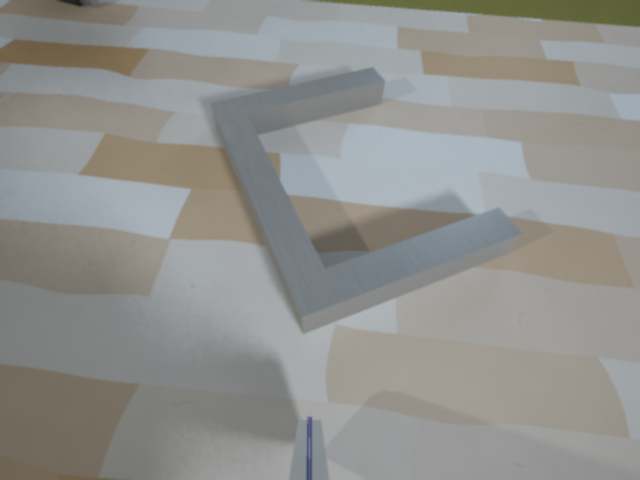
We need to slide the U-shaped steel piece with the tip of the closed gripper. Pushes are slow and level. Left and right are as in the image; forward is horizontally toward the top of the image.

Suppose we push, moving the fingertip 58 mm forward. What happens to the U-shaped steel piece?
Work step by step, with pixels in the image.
The push goes from [309, 439] to [312, 275].
In the image, it goes mostly up.
The center of mass is at [318, 179].
The push's line passes through the center of mass.
Pushing up, through the center of mass, slides it with almost no turn.
Answer: It slides along with almost no turn.

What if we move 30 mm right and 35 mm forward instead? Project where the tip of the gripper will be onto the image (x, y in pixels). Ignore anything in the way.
[395, 331]

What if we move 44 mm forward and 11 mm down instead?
[311, 320]
